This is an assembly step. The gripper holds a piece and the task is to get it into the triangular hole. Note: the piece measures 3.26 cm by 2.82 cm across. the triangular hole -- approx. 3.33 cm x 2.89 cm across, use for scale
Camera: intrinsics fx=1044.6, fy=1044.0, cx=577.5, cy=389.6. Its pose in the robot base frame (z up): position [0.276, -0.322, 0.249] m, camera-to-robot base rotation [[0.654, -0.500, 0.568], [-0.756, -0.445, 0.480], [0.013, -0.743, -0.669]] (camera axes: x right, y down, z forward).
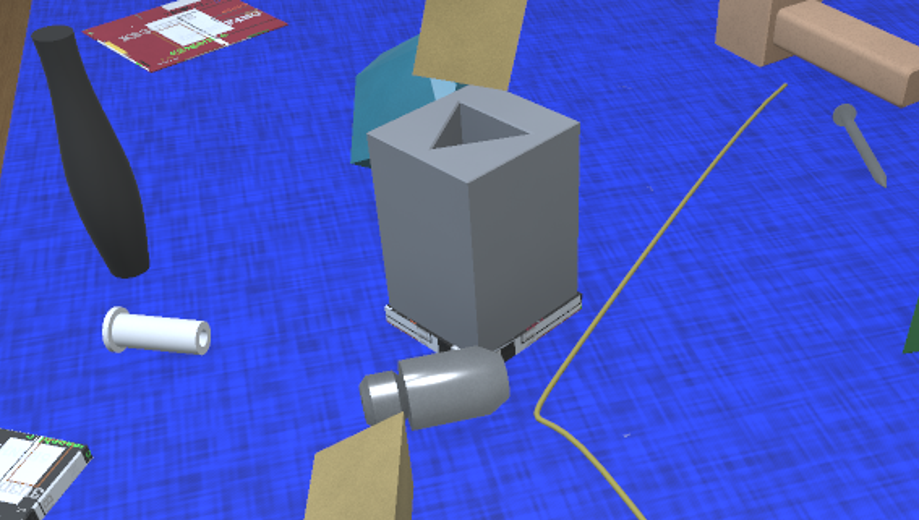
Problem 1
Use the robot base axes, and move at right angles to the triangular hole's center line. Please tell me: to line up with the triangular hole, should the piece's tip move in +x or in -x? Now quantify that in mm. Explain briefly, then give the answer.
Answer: Move right ≈ 6.5 mm, along [0.73, -0.68, 0.00]
Move away from the camera ≈ -7.5 mm, along [0.68, 0.73, 0.00]
x: 6.5 × 0.73 + -7.5 × 0.68 = -0.4 mm
Answer: -x, 0.4 mm

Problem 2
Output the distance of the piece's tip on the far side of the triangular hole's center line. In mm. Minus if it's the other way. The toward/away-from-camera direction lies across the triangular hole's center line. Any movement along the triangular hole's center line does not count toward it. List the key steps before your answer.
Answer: Bottom at [450, 75], triangular hole at [474, 126]
Gap along the axis ≈ 14.5 mm
Pushed straight in, it lands at [453, 116]
Its miss has a component of 10.8 px away from the camera
Scale that way ≈ 1.44 px/mm
Offset = 10.8 / 1.44 = 7.5 mm
Answer: 7.5

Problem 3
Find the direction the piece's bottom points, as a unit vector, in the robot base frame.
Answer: [-0.37, -0.01, -0.93]

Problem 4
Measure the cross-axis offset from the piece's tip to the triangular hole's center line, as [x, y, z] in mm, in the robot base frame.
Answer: [-0.3, -9.9, 0.0]

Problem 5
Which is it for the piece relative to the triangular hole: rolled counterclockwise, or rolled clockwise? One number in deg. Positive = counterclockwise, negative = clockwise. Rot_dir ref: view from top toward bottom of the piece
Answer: 5

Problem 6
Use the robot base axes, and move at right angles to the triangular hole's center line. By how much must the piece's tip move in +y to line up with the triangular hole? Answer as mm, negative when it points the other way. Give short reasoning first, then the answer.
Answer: Move right ≈ 6.5 mm, along [0.73, -0.68, 0.00]
Move away from the camera ≈ -7.5 mm, along [0.68, 0.73, 0.00]
y: 6.5 × -0.68 + -7.5 × 0.73 = -9.9 mm
Answer: -9.9

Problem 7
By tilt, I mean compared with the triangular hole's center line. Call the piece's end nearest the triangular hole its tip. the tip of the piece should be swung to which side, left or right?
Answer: right

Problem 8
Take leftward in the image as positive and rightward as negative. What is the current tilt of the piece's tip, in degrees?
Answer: 15°

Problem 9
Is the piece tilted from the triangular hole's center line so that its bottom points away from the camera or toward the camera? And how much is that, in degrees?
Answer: toward, 15 degrees

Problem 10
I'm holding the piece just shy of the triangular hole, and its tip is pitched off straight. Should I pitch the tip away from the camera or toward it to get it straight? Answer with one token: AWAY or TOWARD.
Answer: AWAY
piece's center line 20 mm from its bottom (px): [463, 12]
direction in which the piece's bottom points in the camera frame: [-0.25, 0.88, 0.41]
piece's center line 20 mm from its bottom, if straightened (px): [446, 15]
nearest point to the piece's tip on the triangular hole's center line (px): [471, 85]
